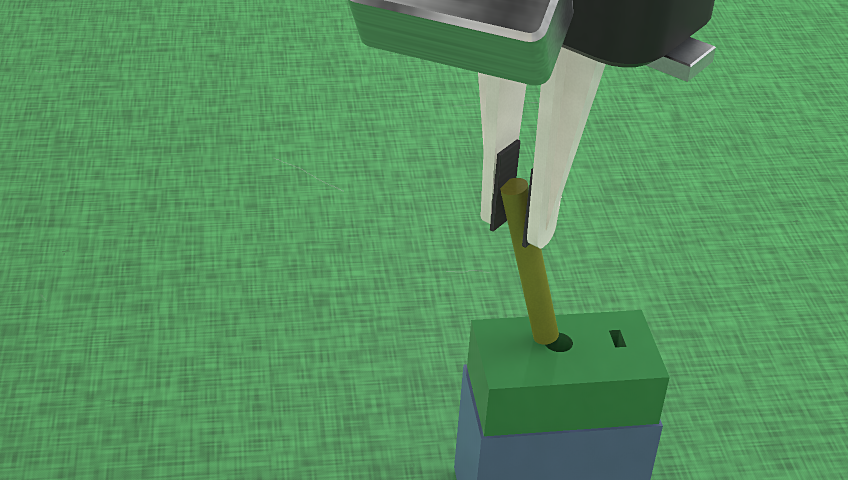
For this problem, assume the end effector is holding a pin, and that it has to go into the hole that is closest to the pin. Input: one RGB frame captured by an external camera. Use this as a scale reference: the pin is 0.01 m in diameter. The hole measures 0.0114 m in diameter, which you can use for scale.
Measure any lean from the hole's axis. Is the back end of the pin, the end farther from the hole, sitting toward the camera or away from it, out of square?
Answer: Toward the camera

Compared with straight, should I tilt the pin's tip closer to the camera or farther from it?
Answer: Closer to the camera.

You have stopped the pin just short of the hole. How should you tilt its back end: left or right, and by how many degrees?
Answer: Right, 15°

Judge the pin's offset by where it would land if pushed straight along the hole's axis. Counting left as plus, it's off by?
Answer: 5.1 mm

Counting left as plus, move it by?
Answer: -5.1 mm

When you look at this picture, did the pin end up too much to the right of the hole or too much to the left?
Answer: left
